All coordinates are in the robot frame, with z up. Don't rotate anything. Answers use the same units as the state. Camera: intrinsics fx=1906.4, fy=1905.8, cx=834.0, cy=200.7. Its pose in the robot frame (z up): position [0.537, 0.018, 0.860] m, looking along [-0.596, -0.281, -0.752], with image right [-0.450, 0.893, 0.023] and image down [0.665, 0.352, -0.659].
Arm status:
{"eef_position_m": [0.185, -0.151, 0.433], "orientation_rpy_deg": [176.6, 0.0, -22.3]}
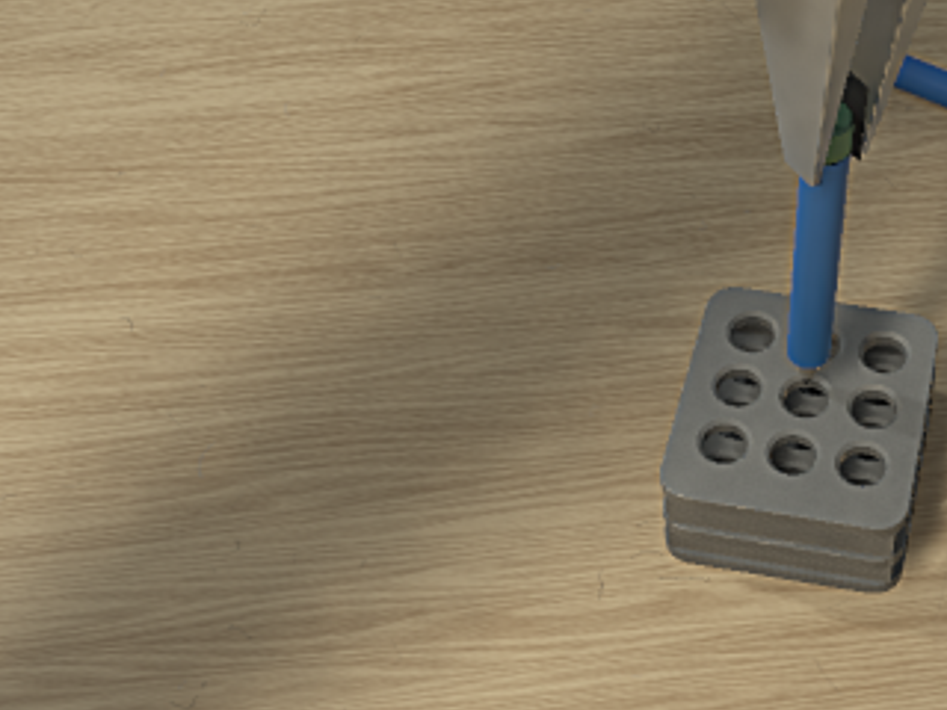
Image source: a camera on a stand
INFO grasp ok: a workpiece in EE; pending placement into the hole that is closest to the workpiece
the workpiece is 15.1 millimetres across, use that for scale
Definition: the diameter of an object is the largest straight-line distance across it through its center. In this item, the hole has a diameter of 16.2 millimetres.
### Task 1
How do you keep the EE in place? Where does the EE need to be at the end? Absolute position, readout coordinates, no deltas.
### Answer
[0.185, -0.151, 0.433]
